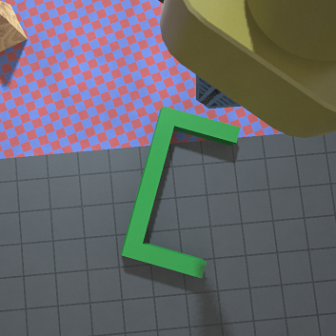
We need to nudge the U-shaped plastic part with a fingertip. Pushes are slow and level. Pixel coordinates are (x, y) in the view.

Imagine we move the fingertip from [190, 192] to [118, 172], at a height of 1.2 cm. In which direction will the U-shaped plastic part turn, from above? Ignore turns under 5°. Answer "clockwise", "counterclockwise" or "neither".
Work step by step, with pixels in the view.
In the view, it goes mostly left.
The center of mass is at [166, 186].
The push's line passes through the center of mass.
Pushing left, through the center of mass, slides it with almost no turn.
Answer: neither
